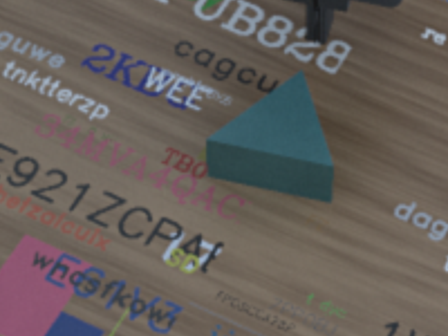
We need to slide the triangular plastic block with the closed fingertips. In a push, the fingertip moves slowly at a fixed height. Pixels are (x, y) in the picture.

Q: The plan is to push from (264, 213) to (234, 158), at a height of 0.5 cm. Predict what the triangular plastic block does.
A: It slides, and turns clockwise by about 35° (seen from above).
